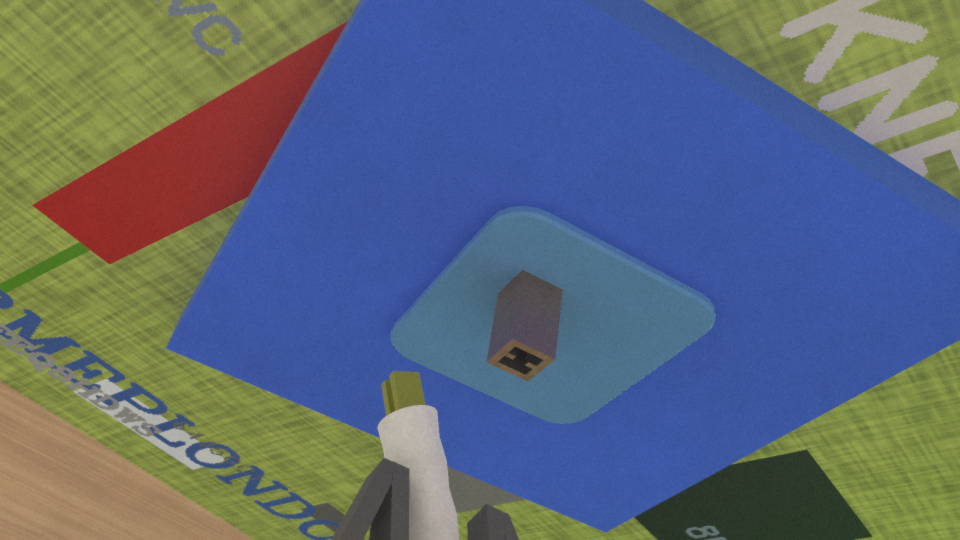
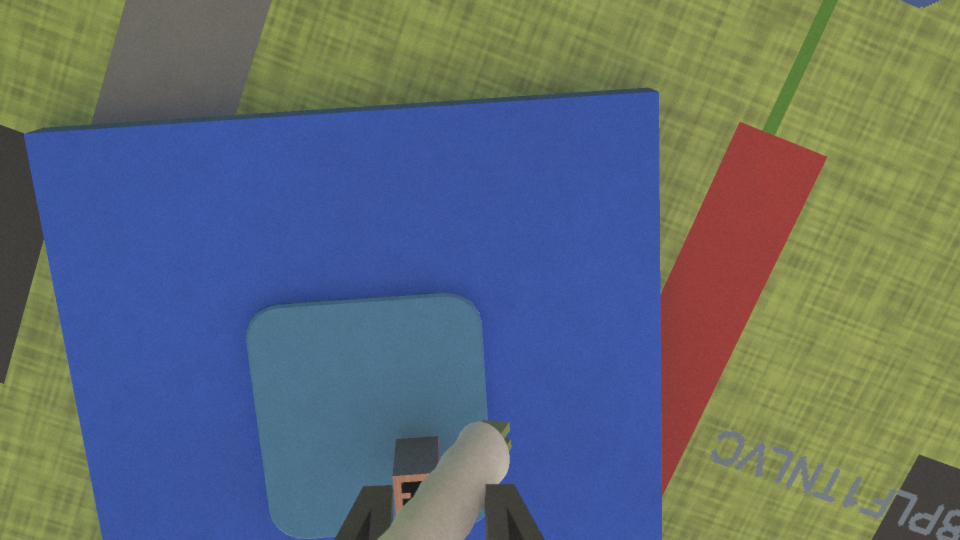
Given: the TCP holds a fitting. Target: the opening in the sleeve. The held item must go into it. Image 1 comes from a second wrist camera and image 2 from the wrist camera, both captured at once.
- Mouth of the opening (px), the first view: (520, 360)
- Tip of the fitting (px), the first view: (400, 377)
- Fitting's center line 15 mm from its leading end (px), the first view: (414, 459)
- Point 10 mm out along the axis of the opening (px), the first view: (513, 410)
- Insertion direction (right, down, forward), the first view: [0.14, -0.74, 0.66]
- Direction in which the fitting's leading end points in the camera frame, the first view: [-0.19, -0.84, 0.51]
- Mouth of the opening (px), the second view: (417, 494)
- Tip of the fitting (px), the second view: (497, 433)
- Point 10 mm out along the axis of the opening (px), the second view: (416, 523)
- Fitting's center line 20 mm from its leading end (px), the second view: (458, 488)
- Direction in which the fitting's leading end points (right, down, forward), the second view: [0.34, -0.29, 0.90]
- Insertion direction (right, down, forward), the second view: [-0.04, -0.27, 0.96]
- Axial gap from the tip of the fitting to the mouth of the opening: 4 mm
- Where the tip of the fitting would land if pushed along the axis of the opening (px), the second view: (496, 423)
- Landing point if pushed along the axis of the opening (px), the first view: (404, 360)
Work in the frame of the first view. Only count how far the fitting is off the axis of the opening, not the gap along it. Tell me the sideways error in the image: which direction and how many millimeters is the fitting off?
Left, 20 mm
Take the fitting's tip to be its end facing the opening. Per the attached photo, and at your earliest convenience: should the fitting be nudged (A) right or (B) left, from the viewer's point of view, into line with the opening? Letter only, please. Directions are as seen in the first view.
A
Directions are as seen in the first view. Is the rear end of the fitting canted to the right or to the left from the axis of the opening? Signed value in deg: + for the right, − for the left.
20
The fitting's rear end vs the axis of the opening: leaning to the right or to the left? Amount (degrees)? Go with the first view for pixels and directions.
Right, 20 deg
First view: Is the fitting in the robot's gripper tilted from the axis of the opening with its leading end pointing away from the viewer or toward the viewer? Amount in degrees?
Toward, 8 deg
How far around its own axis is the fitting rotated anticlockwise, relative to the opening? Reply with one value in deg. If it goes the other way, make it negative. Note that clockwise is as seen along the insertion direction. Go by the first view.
2
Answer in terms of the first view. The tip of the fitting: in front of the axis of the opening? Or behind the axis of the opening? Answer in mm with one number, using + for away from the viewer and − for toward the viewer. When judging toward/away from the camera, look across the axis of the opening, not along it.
6
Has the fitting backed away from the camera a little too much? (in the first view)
Yes
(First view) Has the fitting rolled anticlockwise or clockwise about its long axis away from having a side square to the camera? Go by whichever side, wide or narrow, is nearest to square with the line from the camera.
Clockwise
